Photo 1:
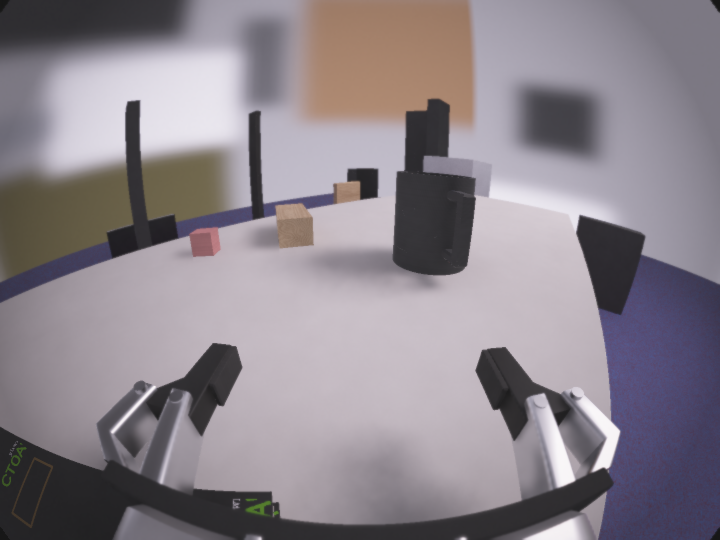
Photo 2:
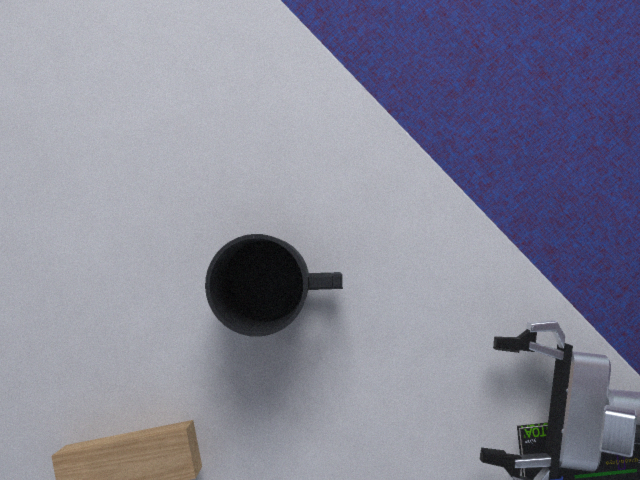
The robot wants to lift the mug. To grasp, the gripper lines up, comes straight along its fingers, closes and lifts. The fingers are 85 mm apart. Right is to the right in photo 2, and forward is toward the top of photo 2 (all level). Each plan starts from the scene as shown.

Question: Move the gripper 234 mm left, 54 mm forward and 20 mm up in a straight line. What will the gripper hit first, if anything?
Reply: The mug

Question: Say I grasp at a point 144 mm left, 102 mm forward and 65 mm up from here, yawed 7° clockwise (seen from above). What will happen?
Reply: The fingers miss it, and close on air.

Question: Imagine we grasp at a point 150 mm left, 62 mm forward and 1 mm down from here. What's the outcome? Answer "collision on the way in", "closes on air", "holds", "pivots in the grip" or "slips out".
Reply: collision on the way in

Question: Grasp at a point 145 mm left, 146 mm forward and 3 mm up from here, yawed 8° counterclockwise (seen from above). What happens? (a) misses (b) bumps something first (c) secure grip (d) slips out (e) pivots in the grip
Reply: b

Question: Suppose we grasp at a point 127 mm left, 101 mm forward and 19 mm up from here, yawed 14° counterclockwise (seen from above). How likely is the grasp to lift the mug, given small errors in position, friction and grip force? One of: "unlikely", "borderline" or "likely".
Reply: borderline

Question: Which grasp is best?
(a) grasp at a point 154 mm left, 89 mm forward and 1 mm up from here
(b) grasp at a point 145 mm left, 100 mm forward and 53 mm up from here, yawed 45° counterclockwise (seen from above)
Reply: (a)
